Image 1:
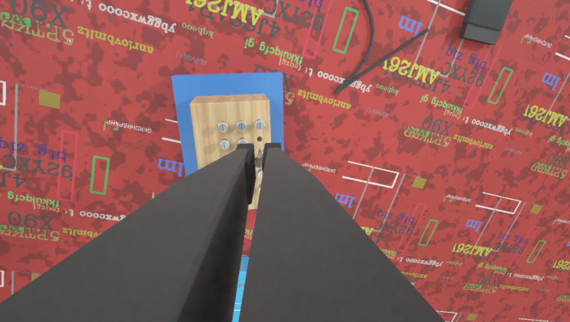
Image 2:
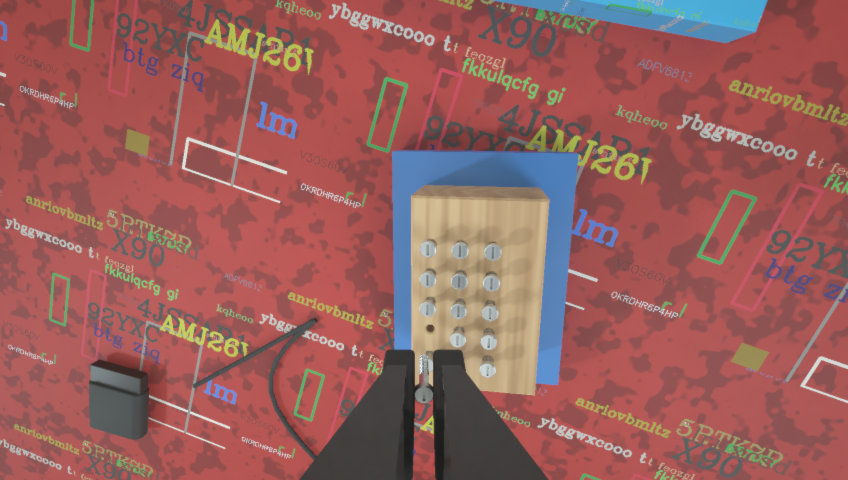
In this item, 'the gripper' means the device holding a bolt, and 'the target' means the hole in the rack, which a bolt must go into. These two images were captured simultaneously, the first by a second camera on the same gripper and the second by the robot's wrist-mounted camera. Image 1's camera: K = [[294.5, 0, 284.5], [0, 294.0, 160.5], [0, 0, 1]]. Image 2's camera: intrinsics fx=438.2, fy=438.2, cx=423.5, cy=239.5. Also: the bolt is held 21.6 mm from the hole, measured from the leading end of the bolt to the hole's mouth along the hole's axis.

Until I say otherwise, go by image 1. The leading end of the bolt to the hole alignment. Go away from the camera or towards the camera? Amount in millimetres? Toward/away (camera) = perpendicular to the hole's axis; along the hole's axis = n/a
away, 0.4 mm
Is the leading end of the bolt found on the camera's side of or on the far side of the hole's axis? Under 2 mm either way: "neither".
neither
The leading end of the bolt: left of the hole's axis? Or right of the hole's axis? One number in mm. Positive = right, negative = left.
-1.0
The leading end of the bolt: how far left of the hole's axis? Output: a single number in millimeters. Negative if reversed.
1.0
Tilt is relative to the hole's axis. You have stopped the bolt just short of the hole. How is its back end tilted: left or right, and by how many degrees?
Left, 9°
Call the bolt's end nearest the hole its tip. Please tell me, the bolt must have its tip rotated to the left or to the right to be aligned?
To the left.
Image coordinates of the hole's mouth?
(259, 139)
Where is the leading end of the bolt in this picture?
(261, 149)
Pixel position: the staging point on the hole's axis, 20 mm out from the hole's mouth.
(263, 148)
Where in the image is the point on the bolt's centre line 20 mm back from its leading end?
(259, 162)
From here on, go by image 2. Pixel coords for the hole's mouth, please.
(430, 328)
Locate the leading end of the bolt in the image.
(423, 357)
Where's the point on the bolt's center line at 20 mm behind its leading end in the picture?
(423, 393)
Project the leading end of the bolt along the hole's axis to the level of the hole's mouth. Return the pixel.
(432, 329)
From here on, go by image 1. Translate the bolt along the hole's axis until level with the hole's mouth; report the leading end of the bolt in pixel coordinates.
(258, 139)
